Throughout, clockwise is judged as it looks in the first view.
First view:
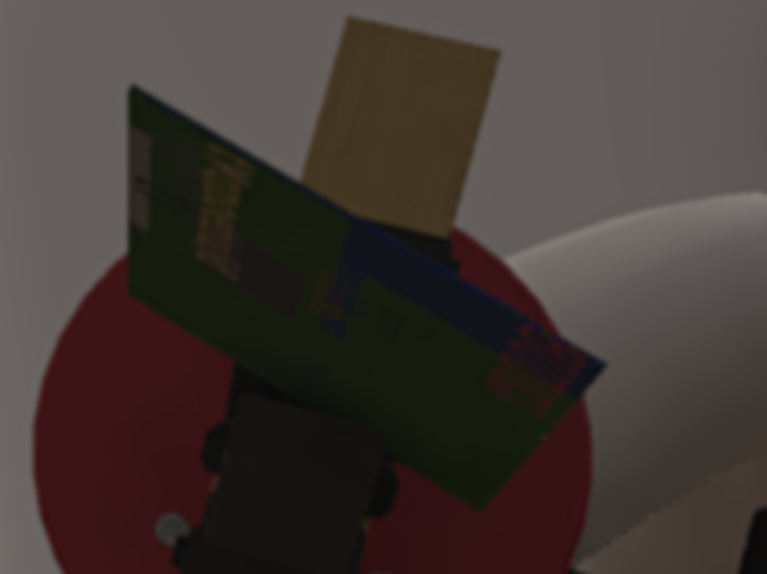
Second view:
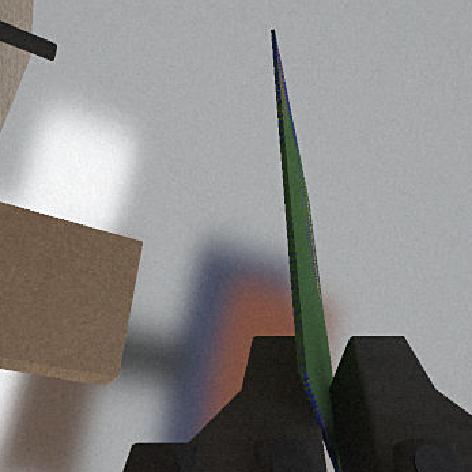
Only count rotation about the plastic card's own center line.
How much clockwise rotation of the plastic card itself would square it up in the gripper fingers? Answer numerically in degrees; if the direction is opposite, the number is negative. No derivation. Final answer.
-17.3

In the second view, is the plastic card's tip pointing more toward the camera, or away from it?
Away

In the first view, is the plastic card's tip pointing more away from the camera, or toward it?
Toward

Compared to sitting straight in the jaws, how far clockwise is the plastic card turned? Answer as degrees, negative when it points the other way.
17.3
